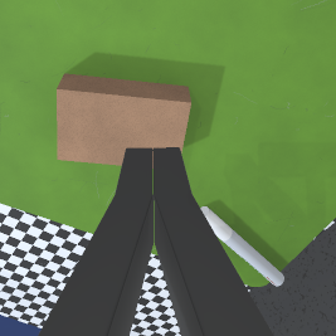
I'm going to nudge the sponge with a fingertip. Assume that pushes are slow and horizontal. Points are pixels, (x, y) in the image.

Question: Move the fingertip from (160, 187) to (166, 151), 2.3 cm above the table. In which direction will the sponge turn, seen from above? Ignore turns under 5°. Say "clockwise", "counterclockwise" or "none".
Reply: counterclockwise
